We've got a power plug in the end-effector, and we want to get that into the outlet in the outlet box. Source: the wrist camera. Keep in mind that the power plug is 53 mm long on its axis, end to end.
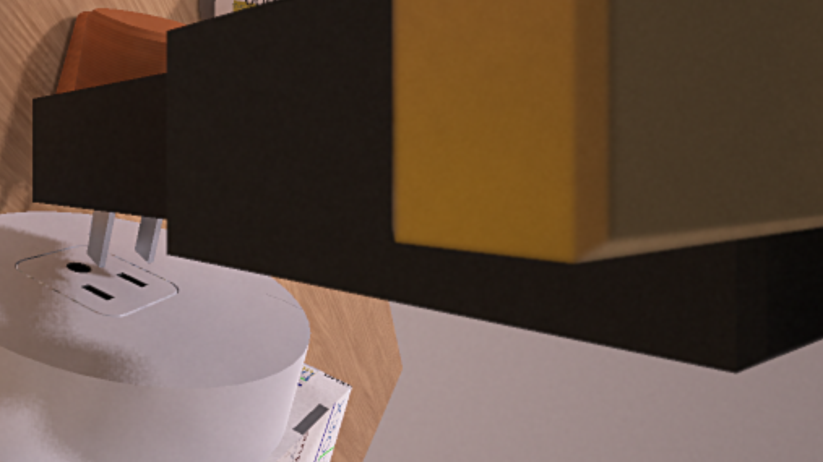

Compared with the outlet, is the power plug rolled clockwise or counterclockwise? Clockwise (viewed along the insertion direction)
Clockwise
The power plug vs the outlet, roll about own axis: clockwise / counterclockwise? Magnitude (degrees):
Clockwise, 22°
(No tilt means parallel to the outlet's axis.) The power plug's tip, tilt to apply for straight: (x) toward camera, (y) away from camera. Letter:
x
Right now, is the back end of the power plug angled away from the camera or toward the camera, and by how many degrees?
Toward the camera, 5 degrees
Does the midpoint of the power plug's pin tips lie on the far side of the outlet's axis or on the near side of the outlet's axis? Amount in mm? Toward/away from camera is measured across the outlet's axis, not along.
Far side, 4.7 mm
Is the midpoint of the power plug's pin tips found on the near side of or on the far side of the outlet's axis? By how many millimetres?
Far side, 4.7 mm
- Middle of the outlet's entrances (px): (98, 277)
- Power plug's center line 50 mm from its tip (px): (151, 37)
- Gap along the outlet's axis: 5.4 mm
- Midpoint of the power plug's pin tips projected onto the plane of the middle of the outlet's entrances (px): (105, 270)
